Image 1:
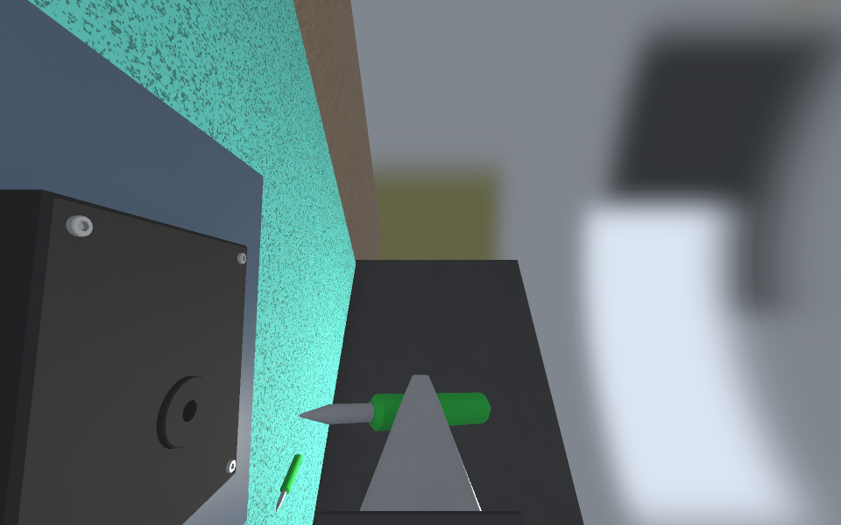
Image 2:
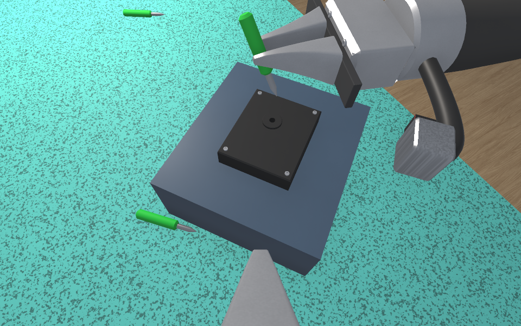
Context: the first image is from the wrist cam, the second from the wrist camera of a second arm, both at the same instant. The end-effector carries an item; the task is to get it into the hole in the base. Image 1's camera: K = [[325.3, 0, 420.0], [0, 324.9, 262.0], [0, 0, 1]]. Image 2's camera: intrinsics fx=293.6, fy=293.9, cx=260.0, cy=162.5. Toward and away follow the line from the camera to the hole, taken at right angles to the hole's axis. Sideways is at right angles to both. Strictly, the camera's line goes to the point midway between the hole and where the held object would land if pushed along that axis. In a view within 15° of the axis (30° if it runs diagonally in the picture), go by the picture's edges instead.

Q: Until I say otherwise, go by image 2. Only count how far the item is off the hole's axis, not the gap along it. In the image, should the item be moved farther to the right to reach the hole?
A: No

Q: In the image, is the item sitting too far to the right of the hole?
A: Yes

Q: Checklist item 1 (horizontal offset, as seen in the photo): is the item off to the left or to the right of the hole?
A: Right

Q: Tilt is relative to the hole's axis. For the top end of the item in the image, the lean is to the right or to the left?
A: left

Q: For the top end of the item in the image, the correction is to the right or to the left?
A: right

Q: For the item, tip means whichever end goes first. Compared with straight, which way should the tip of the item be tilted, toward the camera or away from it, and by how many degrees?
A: Away from the camera, 18°
